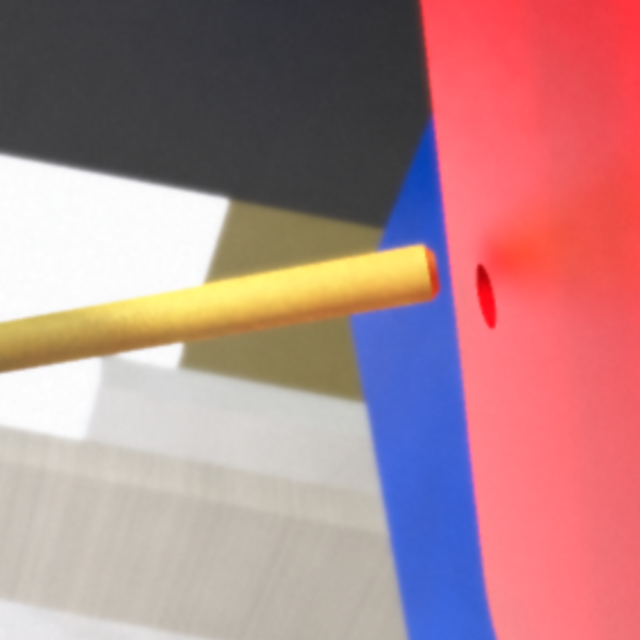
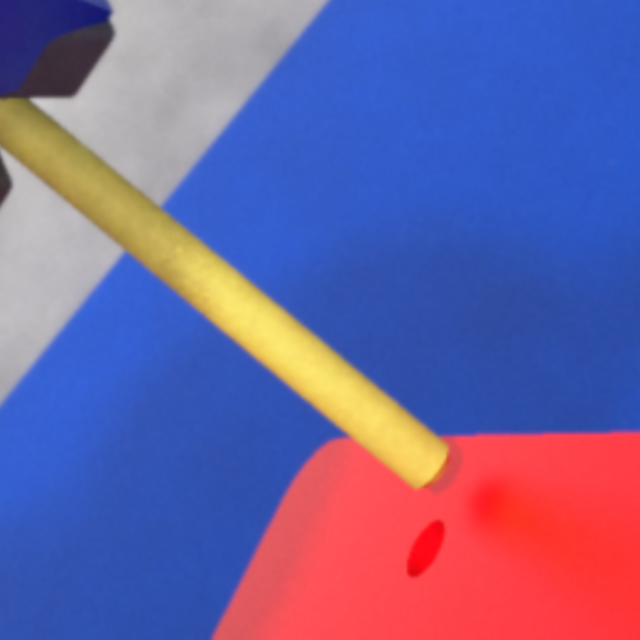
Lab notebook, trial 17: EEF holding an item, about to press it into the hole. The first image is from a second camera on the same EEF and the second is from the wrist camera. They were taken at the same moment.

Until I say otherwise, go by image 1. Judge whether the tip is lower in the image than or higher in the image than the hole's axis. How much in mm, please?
Higher, 2.4 mm
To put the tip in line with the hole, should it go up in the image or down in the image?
Down
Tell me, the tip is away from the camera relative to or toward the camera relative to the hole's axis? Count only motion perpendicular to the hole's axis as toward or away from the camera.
Away
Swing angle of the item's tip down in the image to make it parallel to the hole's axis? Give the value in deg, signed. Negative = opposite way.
-1
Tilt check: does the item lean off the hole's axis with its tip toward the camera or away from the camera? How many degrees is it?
Toward, 8°
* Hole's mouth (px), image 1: [485, 296]
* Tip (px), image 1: [436, 271]
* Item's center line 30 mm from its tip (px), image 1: [41, 340]
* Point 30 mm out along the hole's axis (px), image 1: [61, 373]
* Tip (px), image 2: [436, 471]
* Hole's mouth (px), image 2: [425, 548]
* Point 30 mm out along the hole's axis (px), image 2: [88, 333]
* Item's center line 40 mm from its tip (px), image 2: [26, 132]
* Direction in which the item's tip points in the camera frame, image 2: [0.77, 0.64, -0.02]
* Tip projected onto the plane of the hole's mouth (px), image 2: [458, 485]
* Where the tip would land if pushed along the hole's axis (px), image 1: [464, 266]
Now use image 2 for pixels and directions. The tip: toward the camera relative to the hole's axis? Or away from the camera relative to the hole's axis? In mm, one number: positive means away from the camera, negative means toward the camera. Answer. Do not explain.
0.5
